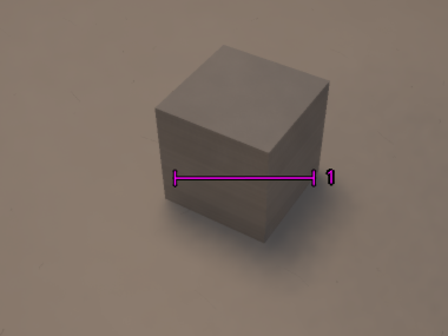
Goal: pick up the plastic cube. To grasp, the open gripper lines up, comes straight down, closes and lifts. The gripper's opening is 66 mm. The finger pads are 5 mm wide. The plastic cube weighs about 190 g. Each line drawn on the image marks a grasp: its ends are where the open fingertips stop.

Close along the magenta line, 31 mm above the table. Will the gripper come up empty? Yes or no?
Yes
